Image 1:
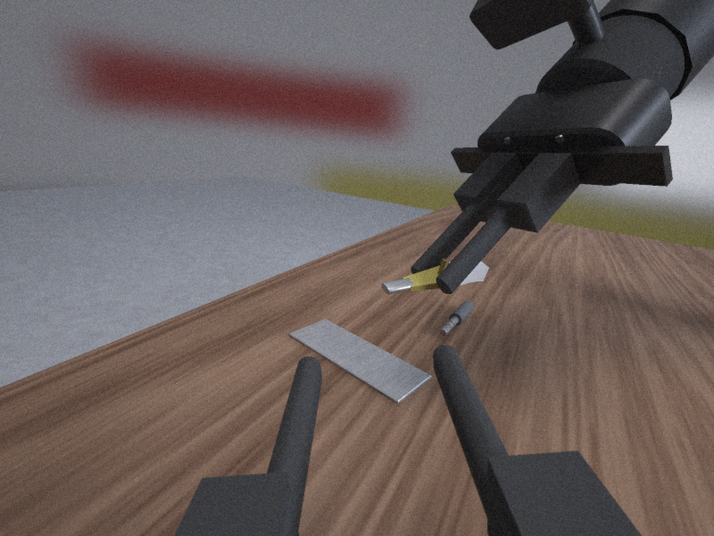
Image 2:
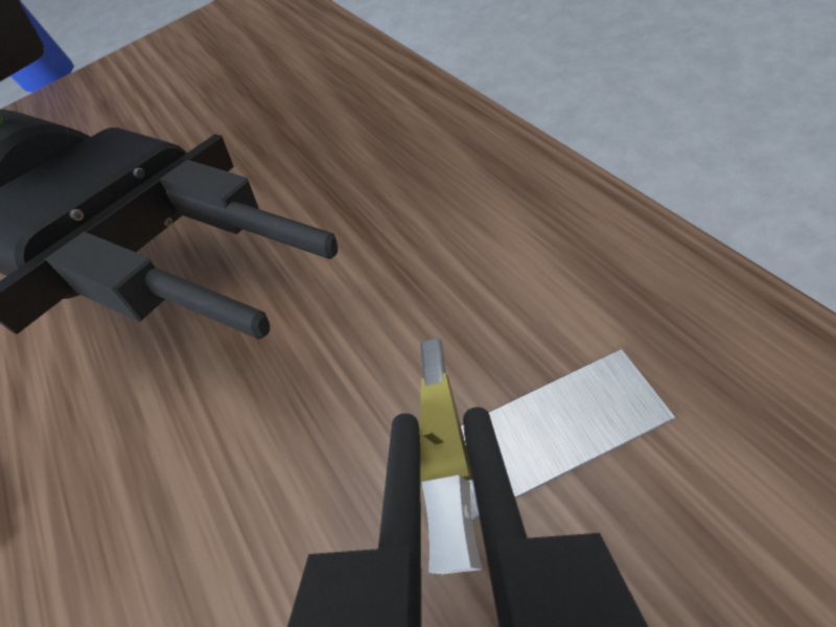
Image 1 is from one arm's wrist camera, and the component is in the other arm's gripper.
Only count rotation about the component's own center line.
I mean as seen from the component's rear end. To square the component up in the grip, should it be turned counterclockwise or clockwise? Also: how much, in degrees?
19.1 deg clockwise
